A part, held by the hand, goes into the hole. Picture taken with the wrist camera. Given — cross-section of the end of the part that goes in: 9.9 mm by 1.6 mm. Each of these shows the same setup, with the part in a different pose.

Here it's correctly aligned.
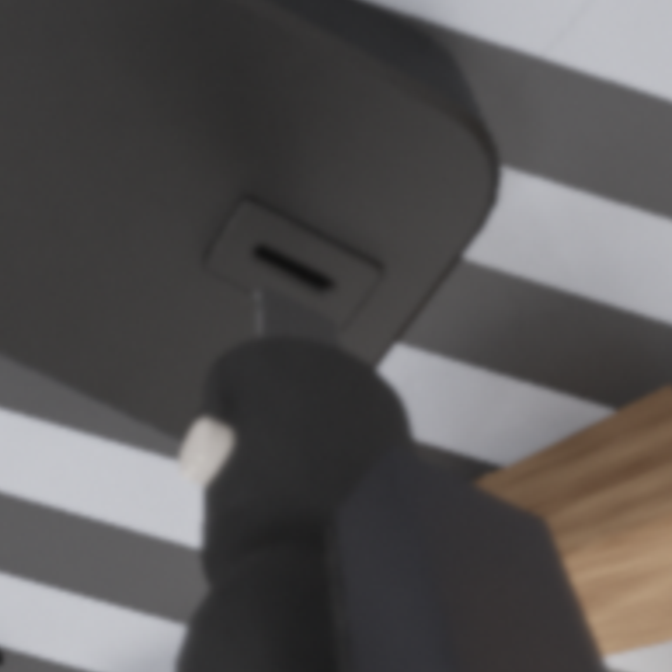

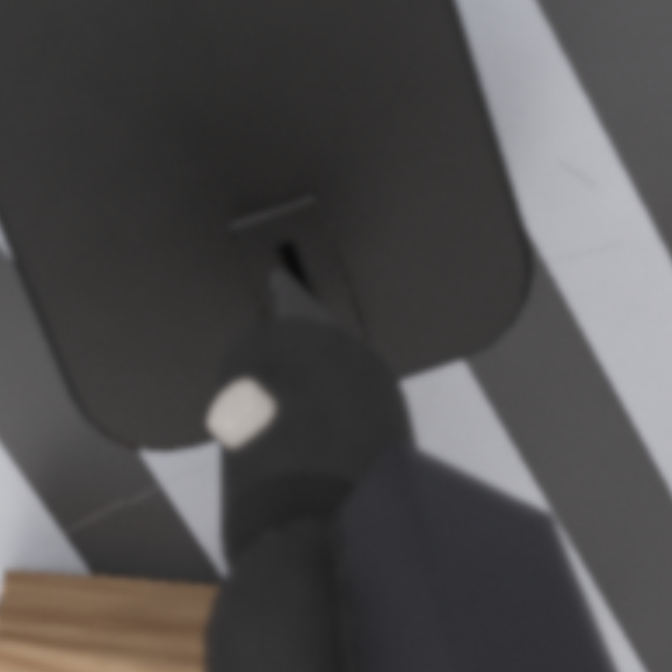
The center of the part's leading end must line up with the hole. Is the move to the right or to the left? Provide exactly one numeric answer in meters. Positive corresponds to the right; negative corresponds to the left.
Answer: 0.000
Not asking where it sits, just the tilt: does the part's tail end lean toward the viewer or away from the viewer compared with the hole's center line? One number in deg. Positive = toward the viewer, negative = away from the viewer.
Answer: -7
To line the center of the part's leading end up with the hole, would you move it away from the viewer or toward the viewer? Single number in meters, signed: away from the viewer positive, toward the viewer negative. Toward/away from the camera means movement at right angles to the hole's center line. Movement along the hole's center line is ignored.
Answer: 0.000
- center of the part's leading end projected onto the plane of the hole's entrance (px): (300, 284)
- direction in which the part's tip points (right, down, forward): [0.05, -0.39, 0.92]

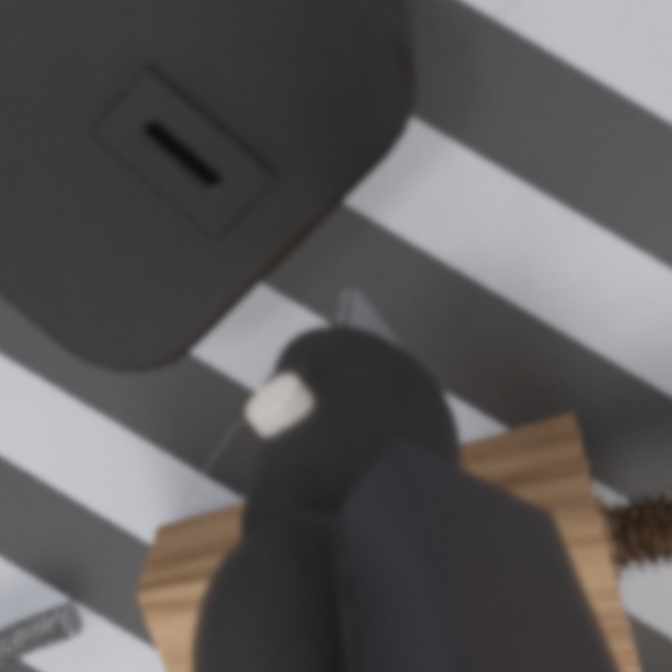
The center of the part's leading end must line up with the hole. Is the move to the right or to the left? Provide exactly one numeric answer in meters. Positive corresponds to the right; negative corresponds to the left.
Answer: -0.024
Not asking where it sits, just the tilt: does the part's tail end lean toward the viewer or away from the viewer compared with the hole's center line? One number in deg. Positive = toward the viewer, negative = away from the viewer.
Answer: -3
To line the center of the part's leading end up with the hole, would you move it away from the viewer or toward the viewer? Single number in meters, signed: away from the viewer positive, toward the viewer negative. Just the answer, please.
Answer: -0.013
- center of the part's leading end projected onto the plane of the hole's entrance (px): (374, 311)
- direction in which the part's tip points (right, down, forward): [0.21, -0.33, 0.92]
